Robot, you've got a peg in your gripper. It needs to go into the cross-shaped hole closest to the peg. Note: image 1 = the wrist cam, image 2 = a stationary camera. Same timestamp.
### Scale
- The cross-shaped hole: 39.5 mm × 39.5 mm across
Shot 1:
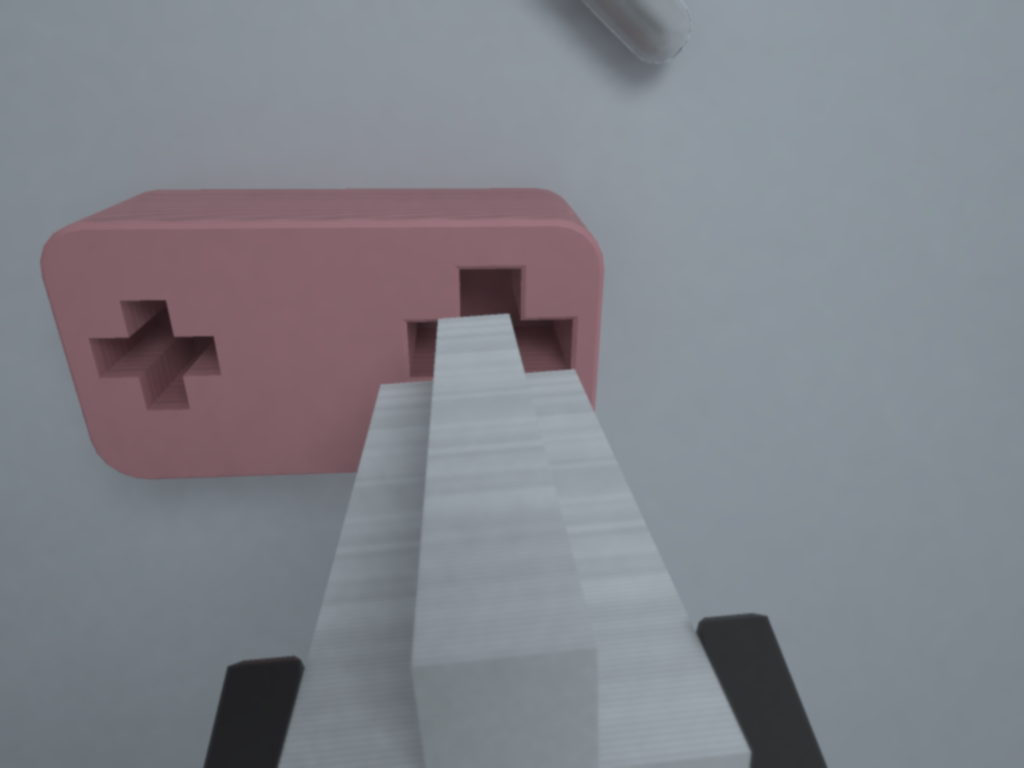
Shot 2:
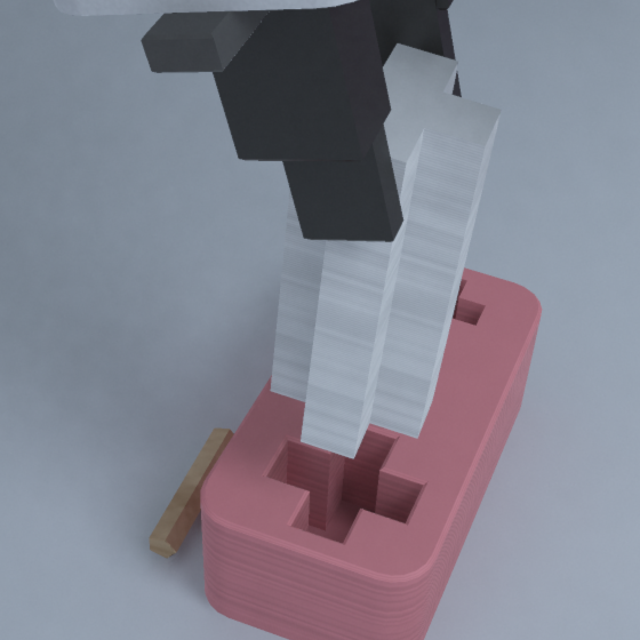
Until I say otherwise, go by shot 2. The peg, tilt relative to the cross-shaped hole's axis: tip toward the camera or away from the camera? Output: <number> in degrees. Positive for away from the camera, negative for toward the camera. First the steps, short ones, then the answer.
If it were straight, the peg would be seen about 44° from end-on
It's seen about 43° from end-on
Its tail end leans 44 - 43 = 1° toward the camera, so its tip points away from the camera
Answer: 1

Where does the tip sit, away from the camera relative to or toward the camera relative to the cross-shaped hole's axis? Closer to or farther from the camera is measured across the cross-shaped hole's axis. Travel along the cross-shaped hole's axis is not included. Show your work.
Shot 2: tip at [352, 396], cross-shaped hole at [345, 478]
Shot 1: tip at [480, 408], cross-shaped hole at [491, 350]
Let g be the gap along the axis, d the offset away from shot 2's camera, and s the offset to the right in shot 2
s ≈ 0.0 mm
In shot 2 it looks 20.9 mm out along the axis: 0.65 g + 0.76 d = 20.9
In shot 1 it looks -3.4 mm across the axis (right is positive): -0.98 d - 0.21 s = -3.4
Solving: g = 28.1 mm, d = 3.5 mm
Answer: away

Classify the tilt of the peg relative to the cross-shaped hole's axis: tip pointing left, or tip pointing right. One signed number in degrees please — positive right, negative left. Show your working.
Tip at [352, 396]
50 mm back along its center line: [377, 246]
If it were straight, that would be at [364, 241]
The difference has a component of 12.8 px right
At about 4.47 px/mm, that's 12.8 / 4.47 = 2.9 mm
Its tail end leans asin(2.9 / 50) = 3° that way, so its tip points left
Answer: -3

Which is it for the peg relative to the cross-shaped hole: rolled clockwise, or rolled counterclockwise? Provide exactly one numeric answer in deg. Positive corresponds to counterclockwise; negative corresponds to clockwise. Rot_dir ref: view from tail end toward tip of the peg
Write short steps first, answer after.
Across its tip, its midline runs from [279, 372] to [425, 419]
Matched to the cross-shaped hole, that would run from [281, 370] to [423, 422]
So it's rolled about 3° counterclockwise
Answer: 3
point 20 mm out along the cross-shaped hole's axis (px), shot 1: [495, 385]
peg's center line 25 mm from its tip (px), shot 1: [486, 467]
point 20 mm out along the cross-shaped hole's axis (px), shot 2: [349, 427]
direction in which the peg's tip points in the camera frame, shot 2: [-0.15, 0.67, 0.73]
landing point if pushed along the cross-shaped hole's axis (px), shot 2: [346, 468]
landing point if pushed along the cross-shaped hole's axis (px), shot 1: [477, 354]
